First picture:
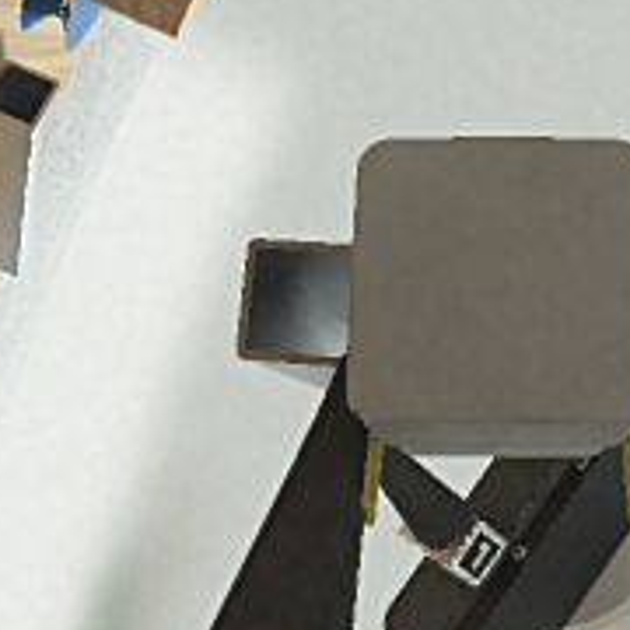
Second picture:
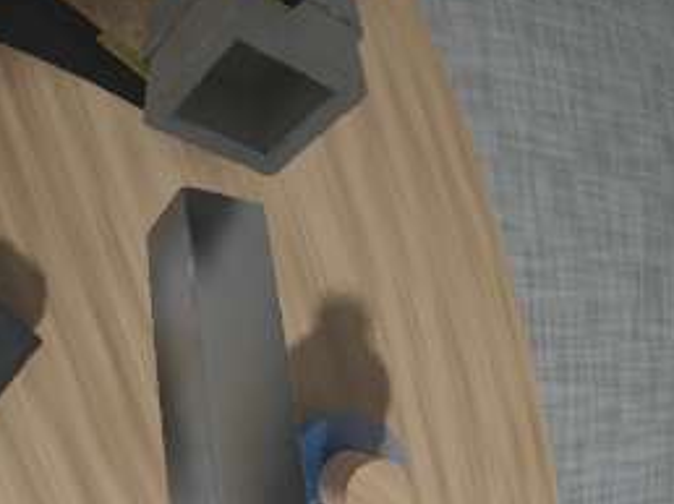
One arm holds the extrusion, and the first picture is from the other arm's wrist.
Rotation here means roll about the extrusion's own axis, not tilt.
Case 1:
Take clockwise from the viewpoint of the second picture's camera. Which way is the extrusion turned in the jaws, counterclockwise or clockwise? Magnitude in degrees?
31° clockwise
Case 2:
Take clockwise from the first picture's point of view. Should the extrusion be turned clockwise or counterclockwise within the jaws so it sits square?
clockwise
